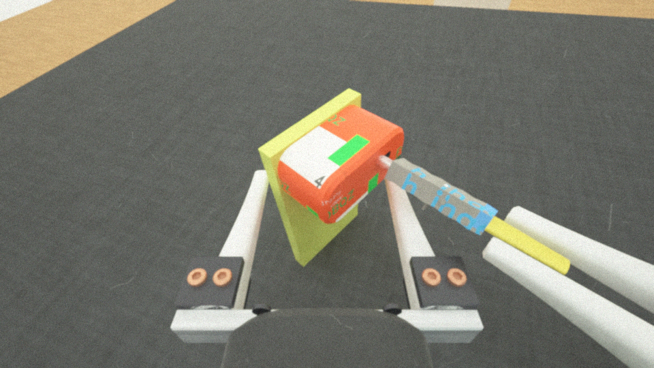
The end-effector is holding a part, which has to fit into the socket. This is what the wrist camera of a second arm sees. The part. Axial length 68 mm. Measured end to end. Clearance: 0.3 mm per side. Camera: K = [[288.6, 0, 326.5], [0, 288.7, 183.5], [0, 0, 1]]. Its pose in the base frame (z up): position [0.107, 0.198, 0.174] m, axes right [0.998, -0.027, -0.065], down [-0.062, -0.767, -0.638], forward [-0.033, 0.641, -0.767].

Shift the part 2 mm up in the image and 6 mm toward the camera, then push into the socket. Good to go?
No. That move goes the wrong way. Turn the part 31 deg counterclockwise, as seen from its tail end. Shift the part 2 mm up in the image and 6 mm away from the camera. Then guide it straight in.

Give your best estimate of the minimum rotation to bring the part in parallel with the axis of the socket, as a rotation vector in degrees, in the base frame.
[0, 0, 0]

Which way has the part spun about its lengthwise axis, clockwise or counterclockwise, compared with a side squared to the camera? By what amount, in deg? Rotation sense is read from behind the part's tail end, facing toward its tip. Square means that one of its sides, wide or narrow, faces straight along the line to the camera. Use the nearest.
Hard to tell from this view: probably between 15 deg counterclockwise and 48 deg counterclockwise. A closer look or another angle would help.

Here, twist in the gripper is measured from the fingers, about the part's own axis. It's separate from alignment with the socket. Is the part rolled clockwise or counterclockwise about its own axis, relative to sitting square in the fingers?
Clockwise

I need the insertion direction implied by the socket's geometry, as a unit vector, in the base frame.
[-0.70, 0.71, 0.00]

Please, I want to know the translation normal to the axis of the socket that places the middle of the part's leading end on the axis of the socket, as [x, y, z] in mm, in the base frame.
[3.7, 3.7, -2.9]

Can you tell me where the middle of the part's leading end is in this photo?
(379, 159)

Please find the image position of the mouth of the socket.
(385, 157)

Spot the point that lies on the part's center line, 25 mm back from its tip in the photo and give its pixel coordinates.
(434, 191)

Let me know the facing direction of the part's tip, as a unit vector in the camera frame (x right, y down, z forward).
[-0.72, -0.51, 0.48]

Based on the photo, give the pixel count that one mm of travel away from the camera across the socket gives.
0.9

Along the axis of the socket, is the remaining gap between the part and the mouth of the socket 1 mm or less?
Yes

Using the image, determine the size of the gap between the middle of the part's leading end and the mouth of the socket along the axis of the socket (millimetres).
0

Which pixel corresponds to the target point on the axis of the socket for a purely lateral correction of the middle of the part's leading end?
(386, 157)

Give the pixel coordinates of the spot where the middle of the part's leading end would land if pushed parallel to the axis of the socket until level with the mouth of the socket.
(378, 159)

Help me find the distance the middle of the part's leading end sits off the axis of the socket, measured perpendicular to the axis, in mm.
6
